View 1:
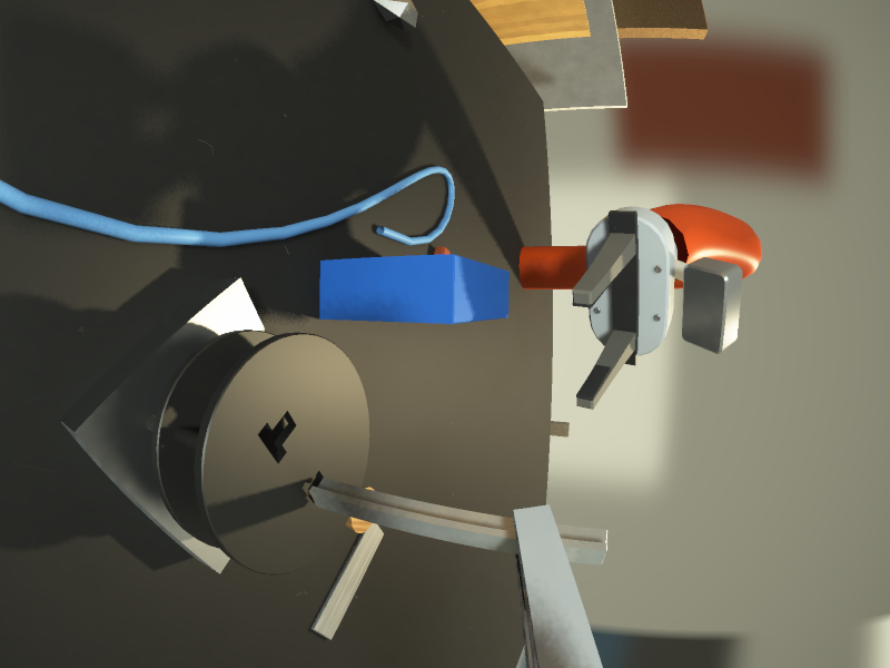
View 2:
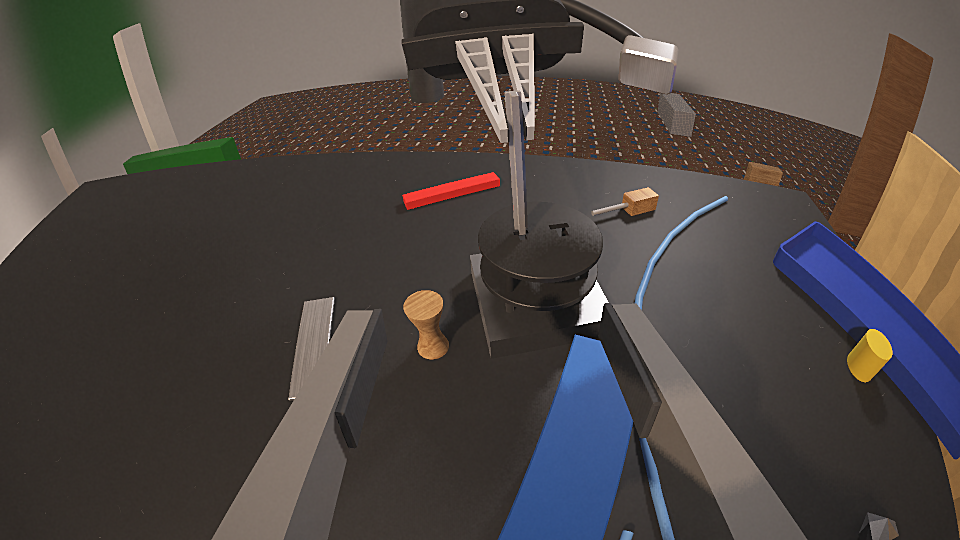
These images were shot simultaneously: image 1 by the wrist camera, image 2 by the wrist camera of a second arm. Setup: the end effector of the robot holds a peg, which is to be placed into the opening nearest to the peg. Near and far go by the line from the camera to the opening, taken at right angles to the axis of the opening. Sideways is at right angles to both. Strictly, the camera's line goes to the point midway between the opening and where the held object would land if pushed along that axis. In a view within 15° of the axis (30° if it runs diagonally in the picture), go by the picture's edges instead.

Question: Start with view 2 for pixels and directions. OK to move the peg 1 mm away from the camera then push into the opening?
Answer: Not yet. That move goes the wrong way. Swing the peg's back end 3° right and 3° away from the camera, pivoting on its leading end. Turn it 6° counterclockwise, as seen from its back end. Shift the peg 1 mm towards the camera. Then push it straight in.
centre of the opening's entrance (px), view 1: [314, 485]
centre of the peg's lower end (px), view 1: [318, 489]
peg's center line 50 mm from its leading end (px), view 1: [478, 527]
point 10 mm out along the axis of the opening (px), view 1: [340, 492]
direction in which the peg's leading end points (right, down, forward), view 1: [-0.94, -0.07, 0.32]
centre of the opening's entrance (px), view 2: [522, 235]
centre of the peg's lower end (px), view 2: [521, 231]
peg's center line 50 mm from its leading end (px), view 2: [517, 155]
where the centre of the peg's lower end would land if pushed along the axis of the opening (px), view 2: [521, 234]
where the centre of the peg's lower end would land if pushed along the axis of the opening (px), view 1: [312, 487]
